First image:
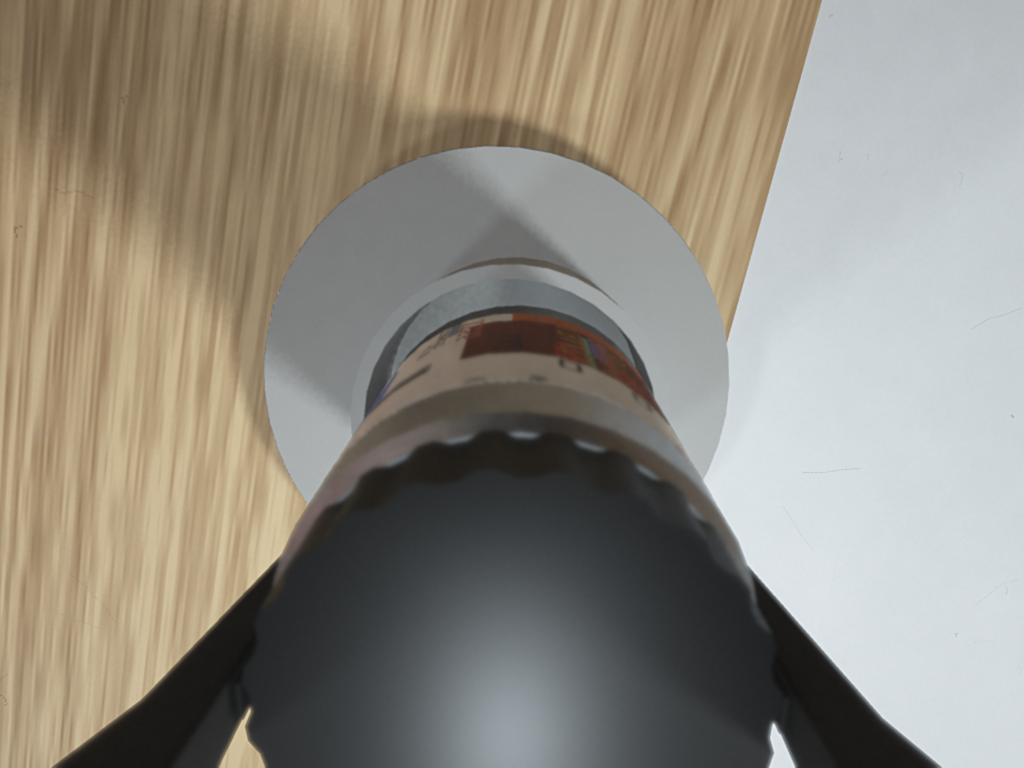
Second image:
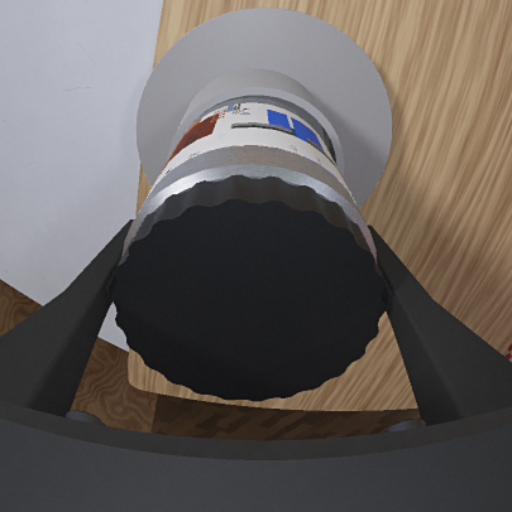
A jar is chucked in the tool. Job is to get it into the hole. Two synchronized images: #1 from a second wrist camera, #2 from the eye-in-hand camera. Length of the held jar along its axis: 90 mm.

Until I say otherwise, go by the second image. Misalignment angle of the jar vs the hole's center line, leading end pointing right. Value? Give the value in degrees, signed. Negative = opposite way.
0.9

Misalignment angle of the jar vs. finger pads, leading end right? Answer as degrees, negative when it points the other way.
0.0

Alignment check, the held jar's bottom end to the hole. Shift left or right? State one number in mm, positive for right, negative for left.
1.8

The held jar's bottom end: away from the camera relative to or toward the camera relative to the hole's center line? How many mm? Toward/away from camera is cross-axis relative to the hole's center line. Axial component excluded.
2.5 mm toward

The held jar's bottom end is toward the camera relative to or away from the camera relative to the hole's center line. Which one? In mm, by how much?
2.5 mm toward

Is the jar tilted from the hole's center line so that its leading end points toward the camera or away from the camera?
away

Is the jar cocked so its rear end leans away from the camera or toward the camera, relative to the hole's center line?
toward
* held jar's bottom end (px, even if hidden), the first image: (516, 440)
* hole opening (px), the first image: (509, 426)
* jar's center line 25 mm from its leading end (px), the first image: (515, 484)
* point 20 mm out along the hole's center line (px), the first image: (506, 451)
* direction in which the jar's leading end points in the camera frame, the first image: [0.01, -0.28, 0.96]
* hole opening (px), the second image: (255, 174)
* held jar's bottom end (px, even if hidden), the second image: (251, 173)
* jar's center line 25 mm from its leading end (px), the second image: (251, 199)
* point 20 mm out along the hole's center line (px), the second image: (256, 197)
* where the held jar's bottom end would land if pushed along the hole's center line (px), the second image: (251, 169)
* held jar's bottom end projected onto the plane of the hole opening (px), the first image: (517, 436)
